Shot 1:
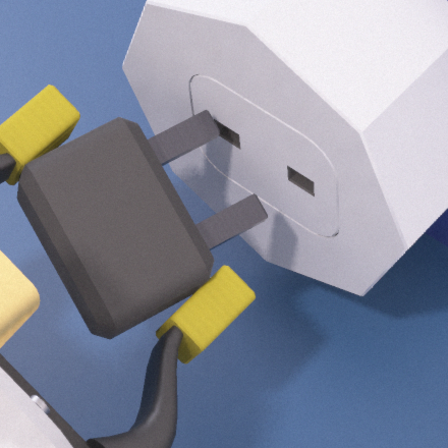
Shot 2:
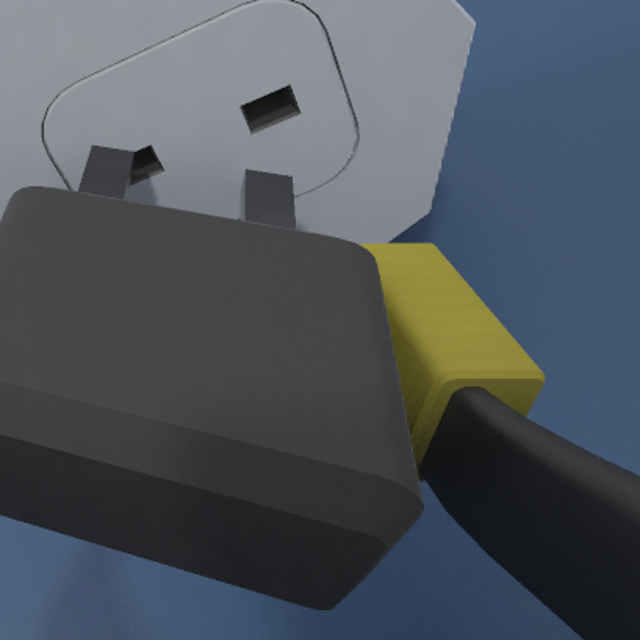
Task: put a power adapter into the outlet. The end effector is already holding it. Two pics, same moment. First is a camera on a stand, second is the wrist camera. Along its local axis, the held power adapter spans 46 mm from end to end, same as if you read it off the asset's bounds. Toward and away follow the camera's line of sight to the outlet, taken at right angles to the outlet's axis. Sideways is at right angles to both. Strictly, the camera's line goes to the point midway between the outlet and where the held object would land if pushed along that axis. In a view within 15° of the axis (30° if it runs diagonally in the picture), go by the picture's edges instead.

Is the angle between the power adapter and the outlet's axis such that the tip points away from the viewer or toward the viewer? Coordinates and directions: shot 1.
Toward
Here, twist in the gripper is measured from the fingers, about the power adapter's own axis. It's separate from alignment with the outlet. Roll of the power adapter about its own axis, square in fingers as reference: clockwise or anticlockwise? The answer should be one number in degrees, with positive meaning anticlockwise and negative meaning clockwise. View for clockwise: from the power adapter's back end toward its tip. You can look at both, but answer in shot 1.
+1
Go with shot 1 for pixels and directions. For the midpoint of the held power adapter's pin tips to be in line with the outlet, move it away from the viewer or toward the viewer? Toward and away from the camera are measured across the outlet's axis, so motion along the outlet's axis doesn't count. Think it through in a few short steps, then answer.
Shot 1: tip at (237, 164), outlet at (263, 157)
Shot 2: tip at (187, 167), outlet at (201, 139)
Let g be the gap along the axis, d the offset away from shot 1's camera, and s the offset downward in shot 1
s ≈ -3.0 mm
In shot 1 it looks 5.4 mm out along the axis: 0.89 g + 0.45 d = 5.4
In shot 2 it looks -3.4 mm across the axis (right is positive): -0.48 d + 0.88 s = -3.4
Solving: g = 5.3 mm, d = 1.6 mm
Answer: Toward
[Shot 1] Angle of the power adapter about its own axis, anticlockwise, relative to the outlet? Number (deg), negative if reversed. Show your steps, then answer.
Across its tip, its midline runs from (206, 110) to (267, 218)
Matched to the outlet, that would run from (206, 124) to (269, 206)
So it's rolled about 27° clockwise
Answer: -27
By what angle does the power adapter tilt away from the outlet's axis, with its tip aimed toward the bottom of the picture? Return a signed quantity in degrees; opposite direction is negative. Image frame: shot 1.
+15
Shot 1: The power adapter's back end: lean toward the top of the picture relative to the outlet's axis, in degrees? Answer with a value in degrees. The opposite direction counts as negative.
+15
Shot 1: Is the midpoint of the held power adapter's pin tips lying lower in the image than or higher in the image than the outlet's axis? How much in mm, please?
3.0 mm higher
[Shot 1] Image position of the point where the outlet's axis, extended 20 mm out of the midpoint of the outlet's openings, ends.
(205, 212)
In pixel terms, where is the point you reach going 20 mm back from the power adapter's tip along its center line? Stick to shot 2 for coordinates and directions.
(173, 279)
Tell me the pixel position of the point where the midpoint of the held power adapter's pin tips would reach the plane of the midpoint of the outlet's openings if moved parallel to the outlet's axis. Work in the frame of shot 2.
(180, 149)
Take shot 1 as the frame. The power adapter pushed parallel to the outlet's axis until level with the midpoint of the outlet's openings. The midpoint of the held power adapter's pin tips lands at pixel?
(252, 150)
